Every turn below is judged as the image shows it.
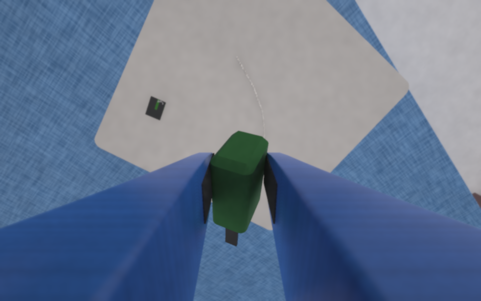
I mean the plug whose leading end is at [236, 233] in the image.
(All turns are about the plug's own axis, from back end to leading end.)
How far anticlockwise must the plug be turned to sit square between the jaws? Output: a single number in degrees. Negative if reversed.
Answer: 22

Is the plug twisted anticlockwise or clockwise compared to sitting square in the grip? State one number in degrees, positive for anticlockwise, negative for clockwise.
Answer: -22
